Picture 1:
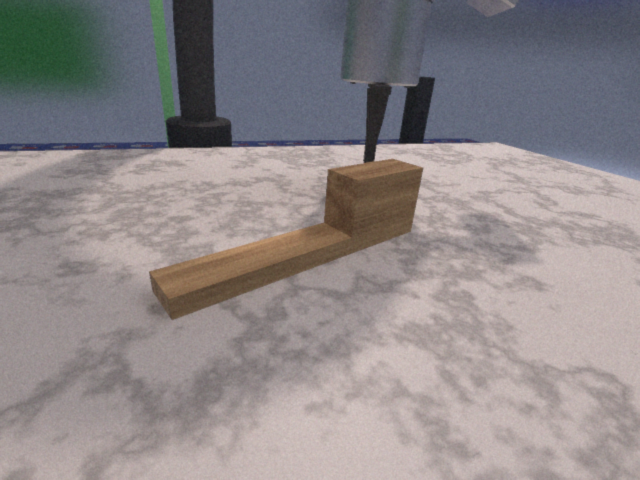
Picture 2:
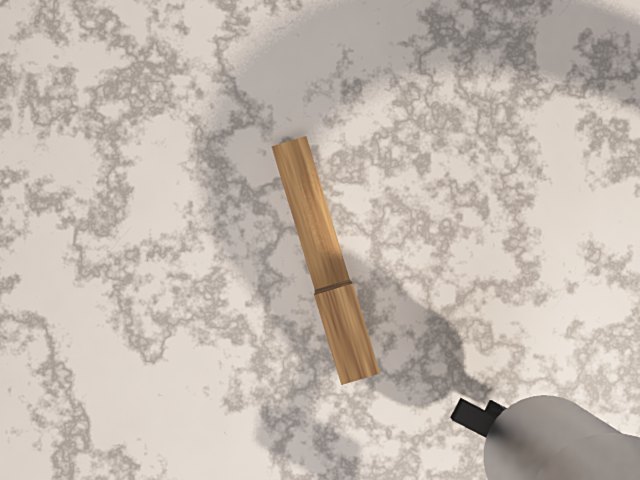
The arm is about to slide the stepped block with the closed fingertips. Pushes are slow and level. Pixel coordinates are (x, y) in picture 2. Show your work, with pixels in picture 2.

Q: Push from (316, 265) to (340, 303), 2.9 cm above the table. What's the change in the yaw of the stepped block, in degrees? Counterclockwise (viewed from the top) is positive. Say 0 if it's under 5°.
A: Center of mass: (334, 292)
The line of the push goes through the center of mass.
That leaves almost no lever to turn it.
Answer: 0
